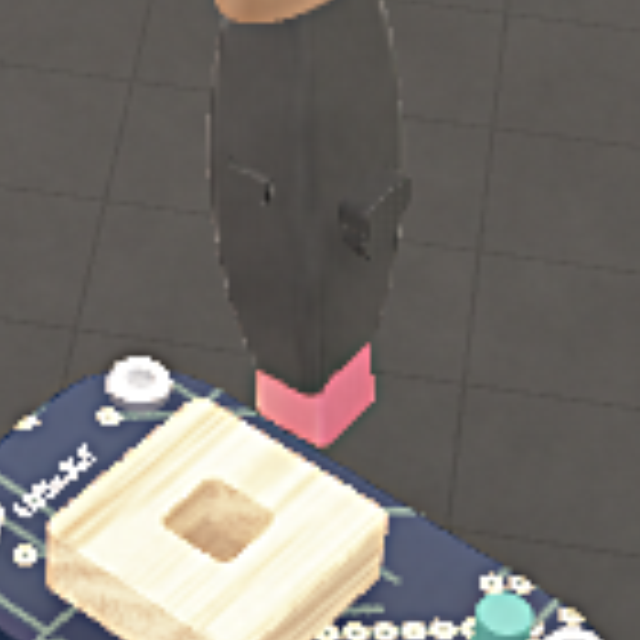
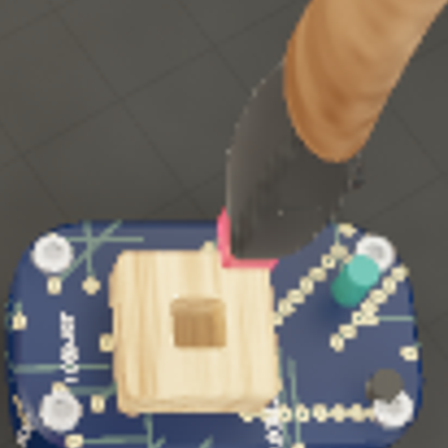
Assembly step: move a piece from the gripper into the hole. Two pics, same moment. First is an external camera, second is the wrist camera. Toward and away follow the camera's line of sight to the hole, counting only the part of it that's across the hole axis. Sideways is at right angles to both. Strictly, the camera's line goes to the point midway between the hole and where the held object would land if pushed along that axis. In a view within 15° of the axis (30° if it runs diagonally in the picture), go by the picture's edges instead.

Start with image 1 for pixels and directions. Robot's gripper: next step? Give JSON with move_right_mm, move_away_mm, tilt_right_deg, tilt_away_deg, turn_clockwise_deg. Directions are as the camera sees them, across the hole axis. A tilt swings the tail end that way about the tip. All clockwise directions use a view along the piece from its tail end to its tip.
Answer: {"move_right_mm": -6.6, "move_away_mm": -2.8, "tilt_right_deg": 6, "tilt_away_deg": 1, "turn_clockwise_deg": 0}
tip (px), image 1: [315, 406]
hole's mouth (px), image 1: [218, 518]
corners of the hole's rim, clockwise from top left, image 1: [156, 520], [211, 472], [280, 516], [225, 565]
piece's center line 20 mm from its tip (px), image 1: [308, 222]
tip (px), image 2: [246, 245]
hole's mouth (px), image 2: [199, 322]
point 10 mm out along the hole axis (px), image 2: [216, 293]
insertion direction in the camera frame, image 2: [-0.08, 0.30, 0.95]
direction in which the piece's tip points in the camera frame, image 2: [-0.01, 0.22, 0.98]
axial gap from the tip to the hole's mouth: 11.1 mm
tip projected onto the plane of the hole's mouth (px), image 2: [225, 279]
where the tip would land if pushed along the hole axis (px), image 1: [303, 502]
